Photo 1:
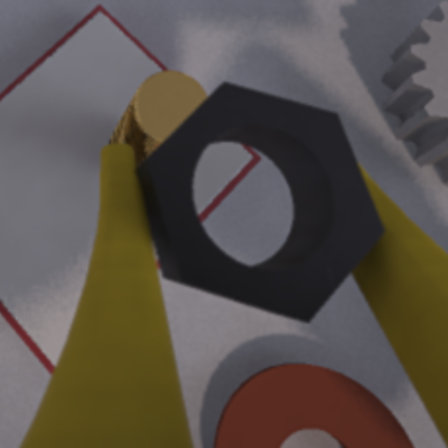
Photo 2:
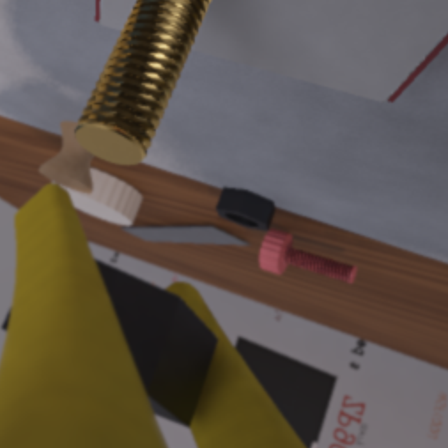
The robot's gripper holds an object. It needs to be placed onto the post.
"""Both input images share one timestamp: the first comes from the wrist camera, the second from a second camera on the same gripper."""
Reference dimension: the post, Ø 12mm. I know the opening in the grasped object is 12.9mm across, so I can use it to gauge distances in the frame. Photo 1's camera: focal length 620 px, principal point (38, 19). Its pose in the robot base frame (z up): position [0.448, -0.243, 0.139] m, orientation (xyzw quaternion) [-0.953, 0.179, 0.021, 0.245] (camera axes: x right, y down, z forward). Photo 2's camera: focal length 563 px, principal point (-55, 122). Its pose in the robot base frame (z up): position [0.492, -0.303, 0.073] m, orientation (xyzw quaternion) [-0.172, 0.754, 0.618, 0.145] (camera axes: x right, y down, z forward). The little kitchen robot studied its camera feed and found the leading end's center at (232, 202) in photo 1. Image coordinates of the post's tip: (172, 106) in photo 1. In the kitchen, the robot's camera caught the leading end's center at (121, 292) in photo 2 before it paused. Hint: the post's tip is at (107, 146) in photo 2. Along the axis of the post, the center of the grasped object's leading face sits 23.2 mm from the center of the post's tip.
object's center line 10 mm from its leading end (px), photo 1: (262, 194)
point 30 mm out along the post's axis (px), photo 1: (226, 44)
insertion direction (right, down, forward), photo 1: [0.01, 0.35, 0.94]
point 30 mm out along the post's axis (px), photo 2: (28, 322)
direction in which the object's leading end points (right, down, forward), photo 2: [0.47, -0.81, 0.34]
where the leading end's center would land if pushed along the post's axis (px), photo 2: (185, 132)
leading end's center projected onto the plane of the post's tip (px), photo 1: (187, 214)
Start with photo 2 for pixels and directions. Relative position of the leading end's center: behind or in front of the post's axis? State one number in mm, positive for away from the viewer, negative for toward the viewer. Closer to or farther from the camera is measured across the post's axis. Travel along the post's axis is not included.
-13
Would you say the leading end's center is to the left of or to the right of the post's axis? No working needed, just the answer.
right
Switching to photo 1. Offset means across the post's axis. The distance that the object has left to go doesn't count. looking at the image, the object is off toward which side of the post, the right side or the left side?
the right side
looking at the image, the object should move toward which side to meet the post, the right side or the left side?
the left side
